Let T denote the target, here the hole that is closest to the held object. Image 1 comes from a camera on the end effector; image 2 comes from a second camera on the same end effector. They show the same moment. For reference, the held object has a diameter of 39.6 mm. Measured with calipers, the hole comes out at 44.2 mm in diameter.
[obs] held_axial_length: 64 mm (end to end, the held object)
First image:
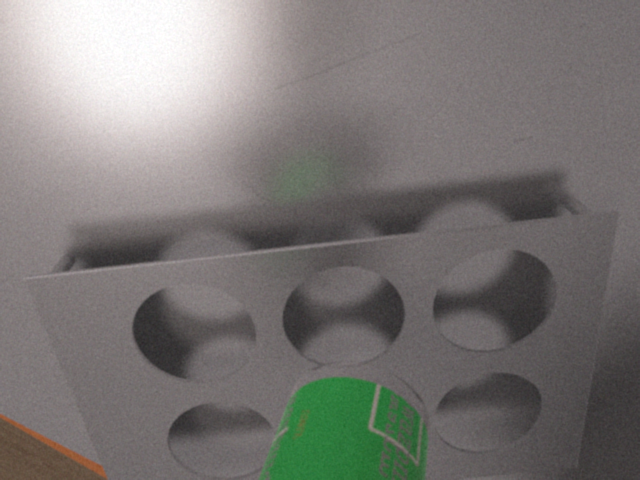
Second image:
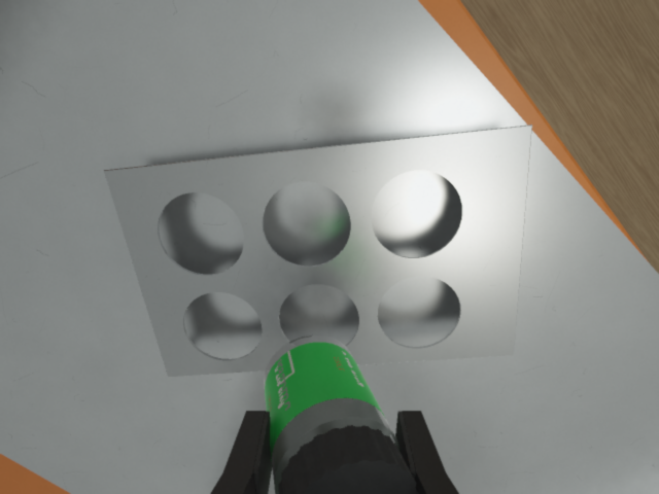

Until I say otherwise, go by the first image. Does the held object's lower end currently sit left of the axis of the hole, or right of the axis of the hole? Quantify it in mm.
Right, 1.1 mm
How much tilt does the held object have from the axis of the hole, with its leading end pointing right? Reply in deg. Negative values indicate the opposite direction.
16.1
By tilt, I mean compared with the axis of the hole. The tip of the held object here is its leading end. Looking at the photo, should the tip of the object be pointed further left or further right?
It should be pointed further left.
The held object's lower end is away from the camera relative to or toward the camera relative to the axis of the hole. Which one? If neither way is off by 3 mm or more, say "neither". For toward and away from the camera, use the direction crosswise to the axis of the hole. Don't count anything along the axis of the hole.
neither
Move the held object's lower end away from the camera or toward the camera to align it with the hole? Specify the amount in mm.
Toward, 0.3 mm
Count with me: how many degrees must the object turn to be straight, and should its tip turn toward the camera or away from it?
1.7 degrees, away from the camera.
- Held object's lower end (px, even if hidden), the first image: [359, 409]
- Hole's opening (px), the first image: [343, 320]
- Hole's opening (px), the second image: [318, 320]
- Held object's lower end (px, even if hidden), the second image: [309, 373]
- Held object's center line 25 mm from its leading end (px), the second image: [322, 414]
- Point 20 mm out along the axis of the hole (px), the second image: [316, 342]
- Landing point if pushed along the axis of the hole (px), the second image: [316, 320]
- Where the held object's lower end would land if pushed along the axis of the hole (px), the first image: [347, 320]
